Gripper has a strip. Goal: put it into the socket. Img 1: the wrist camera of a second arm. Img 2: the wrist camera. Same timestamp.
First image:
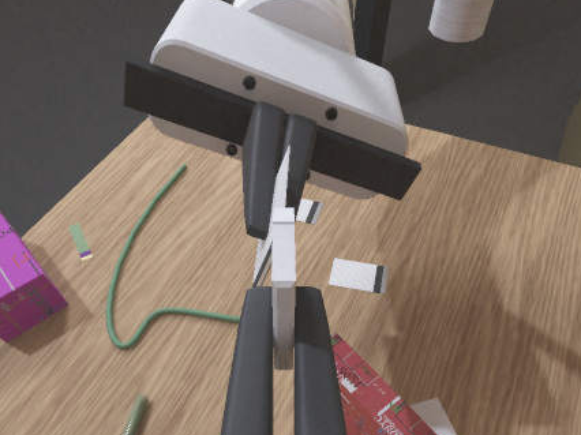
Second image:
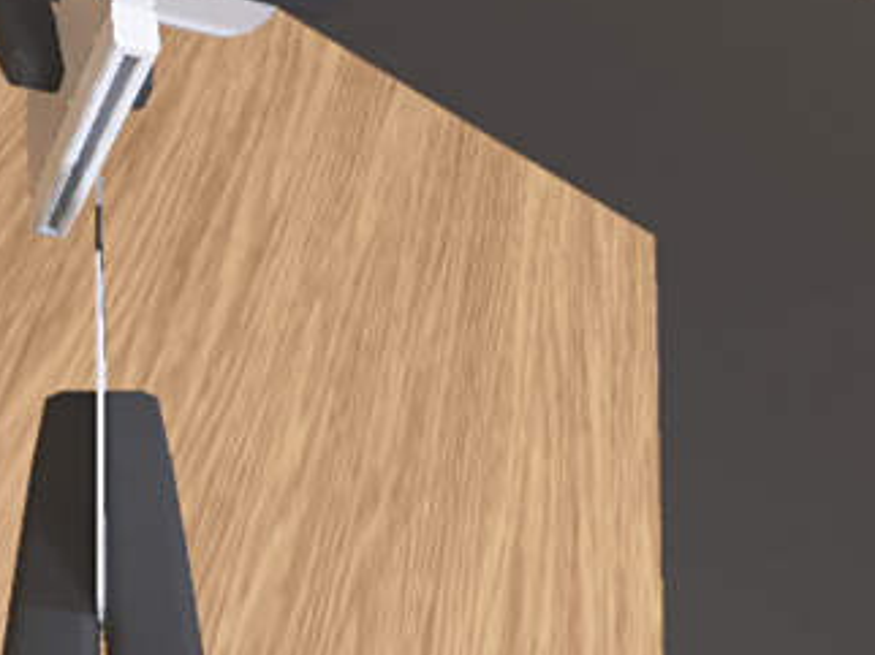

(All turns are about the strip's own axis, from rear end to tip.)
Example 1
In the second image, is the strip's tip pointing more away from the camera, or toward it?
away
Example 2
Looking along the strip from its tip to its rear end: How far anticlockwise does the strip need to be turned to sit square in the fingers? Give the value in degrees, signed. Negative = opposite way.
0.8
